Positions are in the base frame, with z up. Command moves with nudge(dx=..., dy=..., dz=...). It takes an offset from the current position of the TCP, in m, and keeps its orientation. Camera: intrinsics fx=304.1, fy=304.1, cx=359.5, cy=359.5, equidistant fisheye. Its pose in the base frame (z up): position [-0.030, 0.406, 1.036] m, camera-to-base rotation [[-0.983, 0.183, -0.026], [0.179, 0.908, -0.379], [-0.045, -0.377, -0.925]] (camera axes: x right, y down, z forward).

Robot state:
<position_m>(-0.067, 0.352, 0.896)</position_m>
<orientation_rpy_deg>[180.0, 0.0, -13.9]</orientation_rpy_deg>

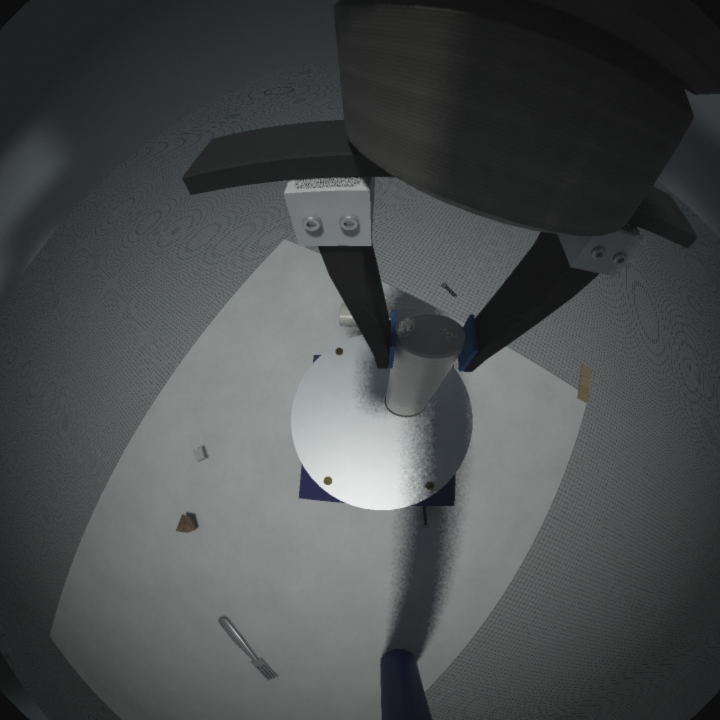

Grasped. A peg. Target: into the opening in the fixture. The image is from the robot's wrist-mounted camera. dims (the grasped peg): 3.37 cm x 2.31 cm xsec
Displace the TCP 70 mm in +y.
nudge(dx=0.000, dy=0.070, dz=0.000)
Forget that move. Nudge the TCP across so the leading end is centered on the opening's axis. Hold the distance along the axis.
nudge(dx=0.000, dy=0.000, dz=0.000)
